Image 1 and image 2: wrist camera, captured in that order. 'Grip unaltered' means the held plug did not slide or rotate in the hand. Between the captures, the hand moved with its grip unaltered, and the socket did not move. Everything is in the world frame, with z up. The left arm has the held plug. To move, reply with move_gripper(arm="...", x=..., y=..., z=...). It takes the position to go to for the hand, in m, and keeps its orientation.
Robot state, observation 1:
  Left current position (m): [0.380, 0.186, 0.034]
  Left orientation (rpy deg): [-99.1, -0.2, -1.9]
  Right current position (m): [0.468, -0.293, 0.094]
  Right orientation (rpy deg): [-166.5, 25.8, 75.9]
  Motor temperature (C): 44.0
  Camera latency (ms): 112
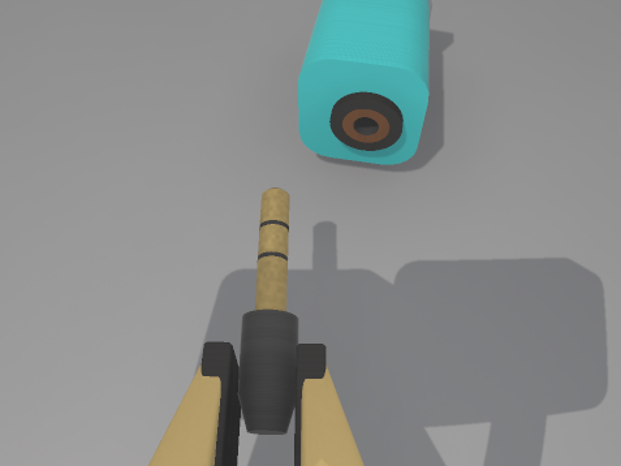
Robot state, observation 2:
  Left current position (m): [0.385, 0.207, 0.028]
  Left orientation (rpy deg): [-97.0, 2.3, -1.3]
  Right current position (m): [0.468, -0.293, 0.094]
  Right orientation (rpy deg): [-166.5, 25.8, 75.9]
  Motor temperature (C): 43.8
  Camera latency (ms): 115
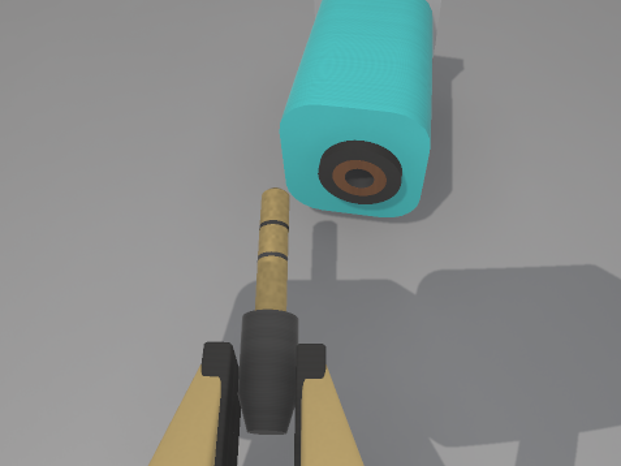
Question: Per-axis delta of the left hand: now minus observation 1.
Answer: [0.005, 0.021, -0.006]

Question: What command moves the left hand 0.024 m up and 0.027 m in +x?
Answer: move_gripper(arm="left", x=0.412, y=0.207, z=0.052)
